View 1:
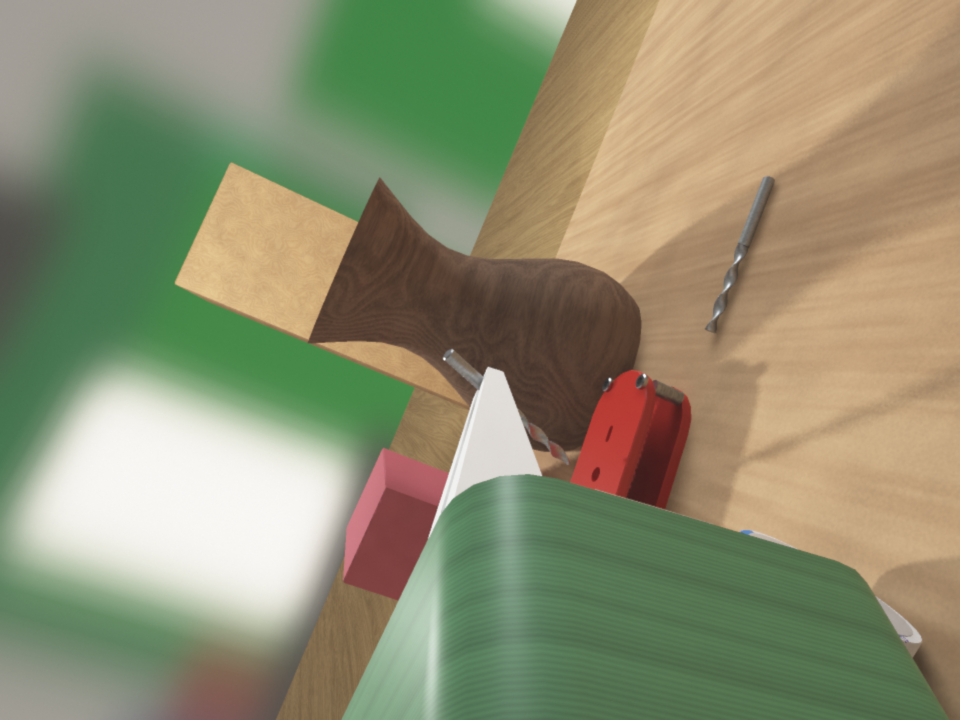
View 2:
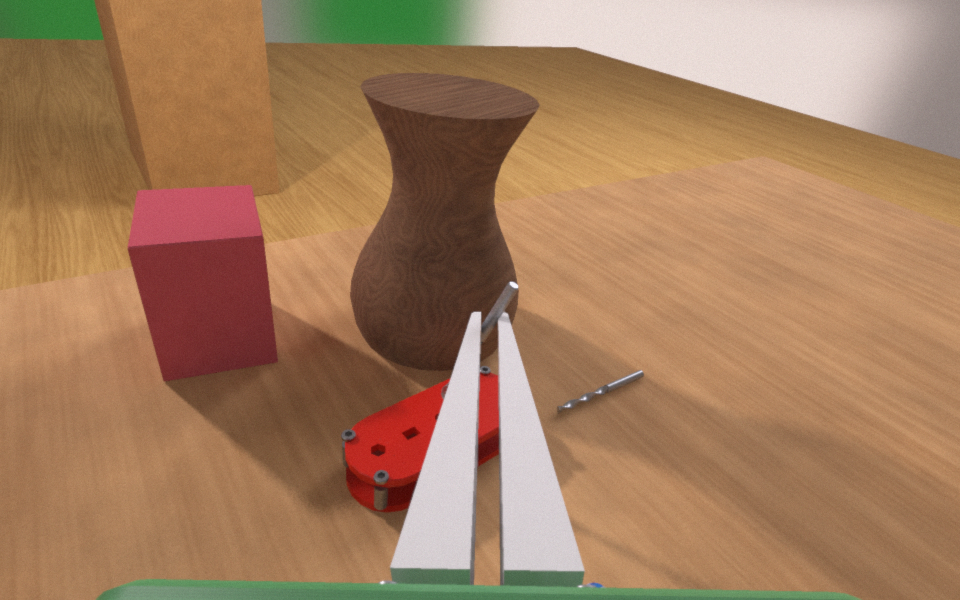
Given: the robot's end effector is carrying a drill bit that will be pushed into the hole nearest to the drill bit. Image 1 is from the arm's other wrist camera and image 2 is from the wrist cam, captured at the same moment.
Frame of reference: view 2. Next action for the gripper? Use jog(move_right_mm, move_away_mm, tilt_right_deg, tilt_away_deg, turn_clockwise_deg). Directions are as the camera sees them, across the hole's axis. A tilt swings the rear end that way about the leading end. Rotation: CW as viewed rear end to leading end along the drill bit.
jog(0.1, -1.0, -20, 0, 0)

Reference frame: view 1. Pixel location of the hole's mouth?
(595, 474)

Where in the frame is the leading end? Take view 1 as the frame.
(567, 461)

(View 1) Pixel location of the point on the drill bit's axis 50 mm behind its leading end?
(465, 369)

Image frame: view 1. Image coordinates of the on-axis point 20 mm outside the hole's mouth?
(544, 453)

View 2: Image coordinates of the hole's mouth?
(441, 417)

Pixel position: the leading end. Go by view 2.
(443, 395)

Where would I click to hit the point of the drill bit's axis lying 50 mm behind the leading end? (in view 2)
(503, 301)

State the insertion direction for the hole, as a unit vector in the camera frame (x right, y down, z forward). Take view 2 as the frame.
[-0.11, 0.83, 0.54]

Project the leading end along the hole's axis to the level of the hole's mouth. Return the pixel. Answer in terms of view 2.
(441, 415)

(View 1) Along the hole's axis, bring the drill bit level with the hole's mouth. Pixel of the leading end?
(595, 472)
